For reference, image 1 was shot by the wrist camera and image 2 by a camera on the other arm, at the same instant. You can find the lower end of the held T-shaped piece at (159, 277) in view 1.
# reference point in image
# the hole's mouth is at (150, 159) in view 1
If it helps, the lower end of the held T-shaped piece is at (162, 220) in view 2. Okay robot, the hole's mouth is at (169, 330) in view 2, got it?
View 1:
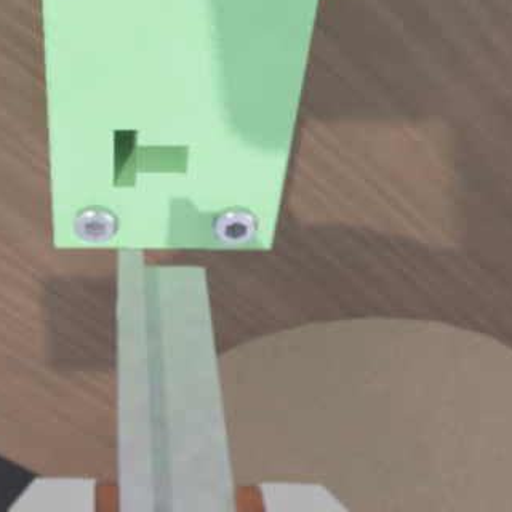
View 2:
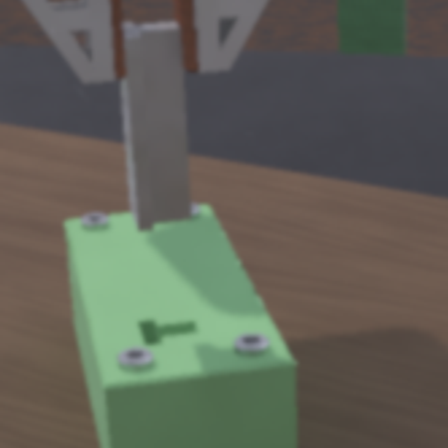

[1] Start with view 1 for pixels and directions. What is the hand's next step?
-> It's lined up and straight, so slide it straight in.
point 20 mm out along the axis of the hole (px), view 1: (160, 284)
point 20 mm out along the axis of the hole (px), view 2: (161, 212)
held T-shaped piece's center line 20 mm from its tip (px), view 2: (153, 94)
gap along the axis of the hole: 18.9 mm
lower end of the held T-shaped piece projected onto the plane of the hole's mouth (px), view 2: (169, 330)
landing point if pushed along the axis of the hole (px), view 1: (150, 160)

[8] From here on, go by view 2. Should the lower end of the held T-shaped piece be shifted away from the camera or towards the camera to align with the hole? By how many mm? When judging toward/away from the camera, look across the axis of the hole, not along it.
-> 0.2 mm away
